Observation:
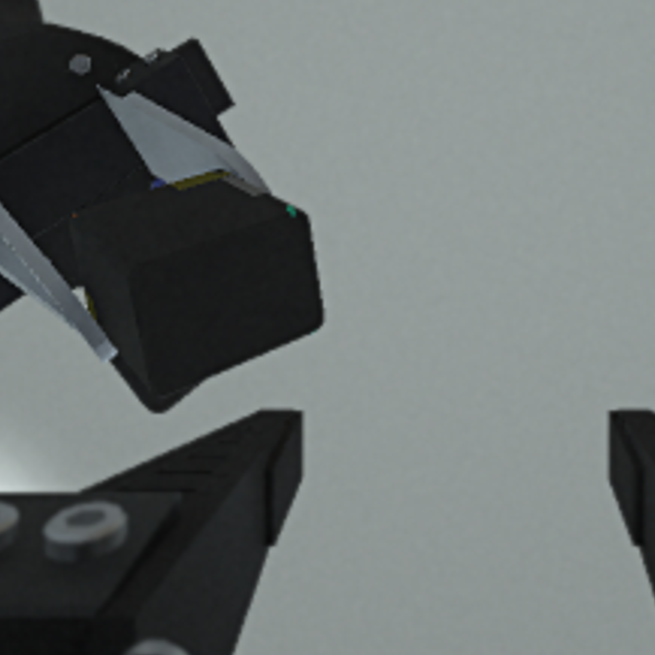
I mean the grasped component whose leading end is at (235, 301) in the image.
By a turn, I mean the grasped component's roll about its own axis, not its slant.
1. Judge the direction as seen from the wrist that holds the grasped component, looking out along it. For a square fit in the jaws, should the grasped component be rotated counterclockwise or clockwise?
Clockwise
